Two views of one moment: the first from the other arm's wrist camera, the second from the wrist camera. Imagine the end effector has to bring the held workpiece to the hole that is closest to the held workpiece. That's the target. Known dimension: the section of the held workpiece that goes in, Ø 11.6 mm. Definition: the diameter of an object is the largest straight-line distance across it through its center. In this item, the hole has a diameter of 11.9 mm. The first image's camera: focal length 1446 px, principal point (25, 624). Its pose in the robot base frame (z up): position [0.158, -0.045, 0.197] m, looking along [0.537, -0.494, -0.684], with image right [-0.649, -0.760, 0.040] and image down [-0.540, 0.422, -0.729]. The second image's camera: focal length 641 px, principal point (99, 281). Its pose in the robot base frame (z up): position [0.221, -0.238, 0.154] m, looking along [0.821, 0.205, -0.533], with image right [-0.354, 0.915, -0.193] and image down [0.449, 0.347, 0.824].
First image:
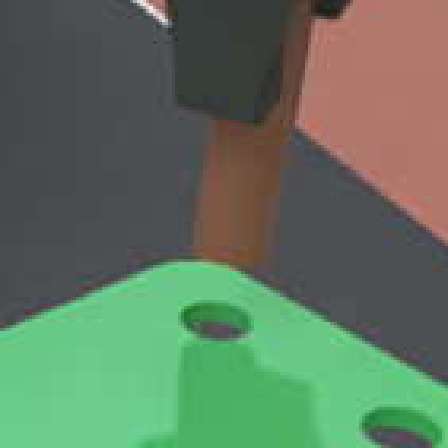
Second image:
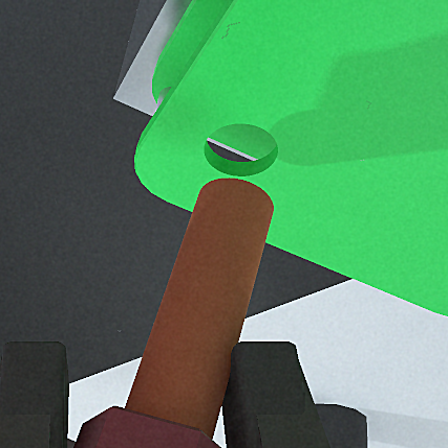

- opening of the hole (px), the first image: (216, 320)
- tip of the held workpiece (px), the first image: (230, 254)
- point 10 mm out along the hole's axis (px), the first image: (224, 264)
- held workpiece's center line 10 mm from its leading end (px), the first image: (240, 190)
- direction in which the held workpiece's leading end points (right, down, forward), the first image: [-0.07, 0.82, 0.57]
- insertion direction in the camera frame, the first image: [-0.04, 0.73, 0.68]
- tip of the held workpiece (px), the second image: (235, 204)
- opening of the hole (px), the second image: (240, 151)
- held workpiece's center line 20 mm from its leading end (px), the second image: (201, 313)
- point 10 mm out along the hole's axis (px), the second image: (235, 197)
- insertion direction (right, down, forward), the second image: [0.19, -0.82, 0.53]
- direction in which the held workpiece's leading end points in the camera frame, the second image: [0.33, -0.81, 0.48]
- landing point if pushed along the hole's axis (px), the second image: (241, 148)
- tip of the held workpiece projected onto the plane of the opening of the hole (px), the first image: (219, 321)
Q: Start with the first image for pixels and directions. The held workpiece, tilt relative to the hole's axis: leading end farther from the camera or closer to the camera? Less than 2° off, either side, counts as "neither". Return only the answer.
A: closer
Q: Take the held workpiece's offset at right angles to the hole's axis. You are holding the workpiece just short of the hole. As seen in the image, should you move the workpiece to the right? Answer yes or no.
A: No
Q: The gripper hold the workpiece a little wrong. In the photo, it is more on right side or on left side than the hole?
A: Right side
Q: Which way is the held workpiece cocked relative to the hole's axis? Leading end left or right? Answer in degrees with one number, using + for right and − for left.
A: 0
